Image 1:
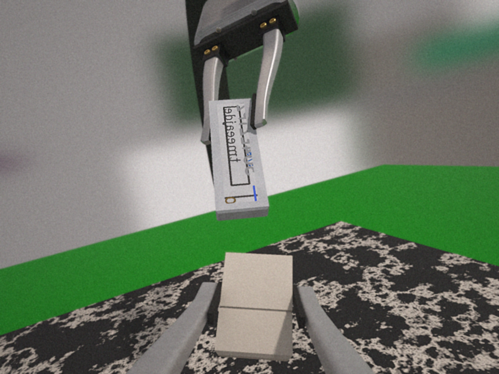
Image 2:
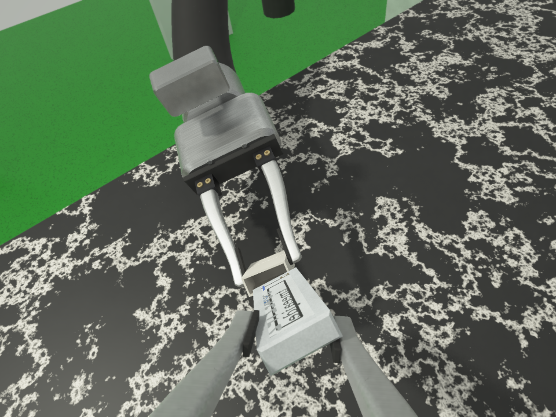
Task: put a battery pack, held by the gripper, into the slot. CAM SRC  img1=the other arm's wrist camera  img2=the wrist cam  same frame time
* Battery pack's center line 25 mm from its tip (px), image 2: (282, 296)
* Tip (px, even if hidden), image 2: (278, 285)
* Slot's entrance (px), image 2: (266, 279)
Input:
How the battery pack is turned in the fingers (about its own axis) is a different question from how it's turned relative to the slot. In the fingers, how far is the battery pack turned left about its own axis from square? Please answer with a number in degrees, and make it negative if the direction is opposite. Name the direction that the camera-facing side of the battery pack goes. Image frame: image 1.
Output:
-29
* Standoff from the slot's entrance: 24.9 mm
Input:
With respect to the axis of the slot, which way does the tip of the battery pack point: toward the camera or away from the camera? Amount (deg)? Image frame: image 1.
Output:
1 degree toward
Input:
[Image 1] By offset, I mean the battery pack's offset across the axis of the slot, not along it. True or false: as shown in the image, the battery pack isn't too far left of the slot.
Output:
False
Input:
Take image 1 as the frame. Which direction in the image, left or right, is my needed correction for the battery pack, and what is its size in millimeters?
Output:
Right, 10.3 mm
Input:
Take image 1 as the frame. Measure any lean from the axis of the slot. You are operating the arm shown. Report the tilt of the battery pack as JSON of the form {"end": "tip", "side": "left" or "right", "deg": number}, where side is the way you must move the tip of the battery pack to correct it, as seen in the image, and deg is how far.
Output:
{"end": "tip", "side": "left", "deg": 11}
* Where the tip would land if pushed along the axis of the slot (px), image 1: (238, 258)
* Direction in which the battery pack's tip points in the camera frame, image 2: [-0.10, -0.01, 1.00]
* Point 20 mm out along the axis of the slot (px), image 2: (262, 288)
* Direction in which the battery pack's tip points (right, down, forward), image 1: [0.12, 0.84, -0.54]
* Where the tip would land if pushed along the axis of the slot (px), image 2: (281, 274)
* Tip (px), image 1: (242, 215)
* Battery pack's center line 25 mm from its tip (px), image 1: (238, 178)
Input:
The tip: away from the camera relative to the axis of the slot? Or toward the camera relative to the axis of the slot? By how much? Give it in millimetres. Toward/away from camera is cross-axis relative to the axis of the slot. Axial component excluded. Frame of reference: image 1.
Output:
1.8 mm away
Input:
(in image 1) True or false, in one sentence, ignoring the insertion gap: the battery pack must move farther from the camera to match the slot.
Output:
False, it must not move farther from the camera.
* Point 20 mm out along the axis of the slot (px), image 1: (261, 223)
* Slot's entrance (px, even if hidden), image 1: (259, 258)
